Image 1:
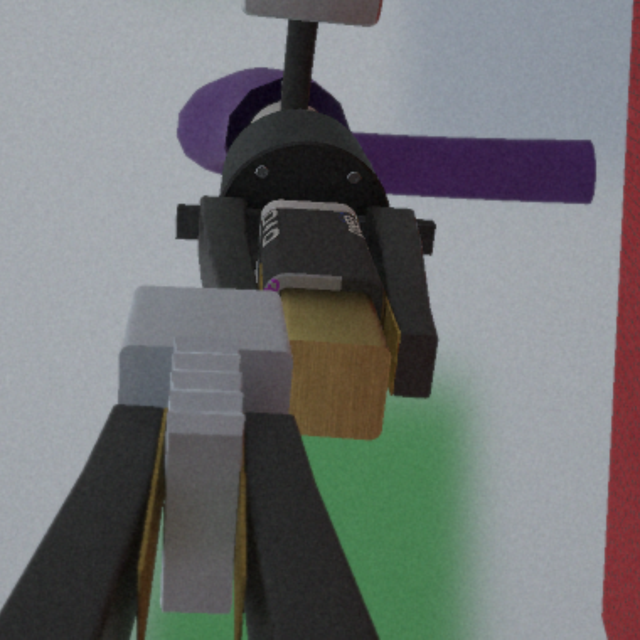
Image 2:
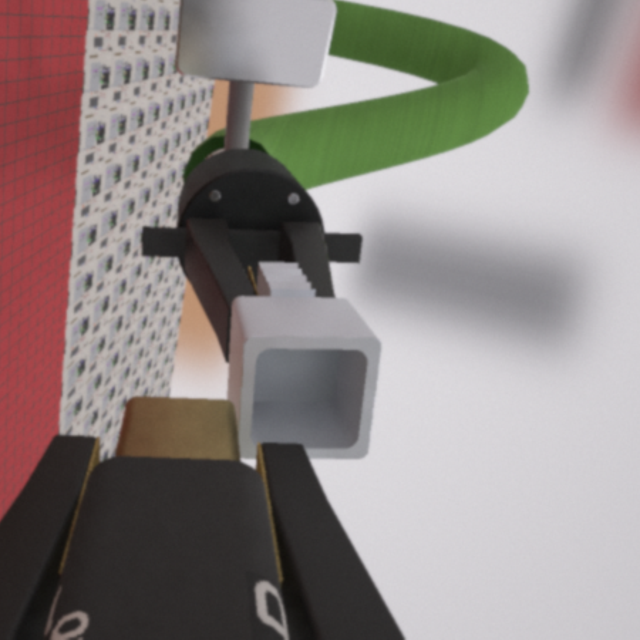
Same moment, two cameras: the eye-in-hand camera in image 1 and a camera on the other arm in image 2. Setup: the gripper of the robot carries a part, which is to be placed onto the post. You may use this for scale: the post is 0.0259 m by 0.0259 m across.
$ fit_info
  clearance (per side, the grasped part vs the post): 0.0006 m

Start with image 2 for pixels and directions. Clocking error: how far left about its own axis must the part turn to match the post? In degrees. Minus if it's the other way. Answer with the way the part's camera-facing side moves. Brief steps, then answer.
Across its leading end, its midline runs from (240, 399) to (375, 400)
Matched to the post, that would run from (240, 399) to (375, 400)
So it's rolled about 0°
So: 0
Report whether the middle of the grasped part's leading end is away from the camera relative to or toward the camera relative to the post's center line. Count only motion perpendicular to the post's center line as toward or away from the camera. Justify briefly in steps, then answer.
Image 2: leading end at (308, 400), post at (179, 446)
Image 1: leading end at (204, 353), post at (332, 391)
Let g be the gap along the axis, d the offset away from image 2's camera, and s the offset to the right in image 2
s ≈ 32.2 mm
In image 2 it looks 11.8 mm out along the axis: 0.58 g - 0.8 d + 0.15 s = 11.8
In image 1 it looks -11.9 mm out along the axis: 0.57 g + 0.75 d - 0.33 s = -11.9
Solving: g = 4.7 mm, d = -5.3 mm
So: toward
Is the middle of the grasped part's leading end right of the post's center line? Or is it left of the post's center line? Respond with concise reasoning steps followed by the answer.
Leading end at (308, 400), post at (179, 446)
Gap along the axis ≈ 4.7 mm
Pushed straight on, it lands at (312, 411)
Its miss has a component of 136.2 px right
Scale that way ≈ 4.23 px/mm
Offset = 136.2 / 4.23 = 32.2 mm
So: right
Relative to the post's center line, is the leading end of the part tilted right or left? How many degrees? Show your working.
Leading end at (308, 400)
50 mm back along its center line: (272, 316)
If it were straight, that would be at (281, 316)
The difference has a component of 8.4 px left
At about 3.1 px/mm, that's 8.4 / 3.1 = 2.7 mm
Its rear end leans asin(2.7 / 50) = 3° that way, so its leading end points right
So: 3° right
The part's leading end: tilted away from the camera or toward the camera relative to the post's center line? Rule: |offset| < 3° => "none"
none
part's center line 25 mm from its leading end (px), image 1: (202, 423)
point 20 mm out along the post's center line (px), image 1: (342, 448)
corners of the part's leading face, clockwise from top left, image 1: (133, 284), (281, 290), (271, 418), (130, 412)
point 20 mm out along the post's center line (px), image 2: (181, 400)
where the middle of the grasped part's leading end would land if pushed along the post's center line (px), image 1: (205, 342)
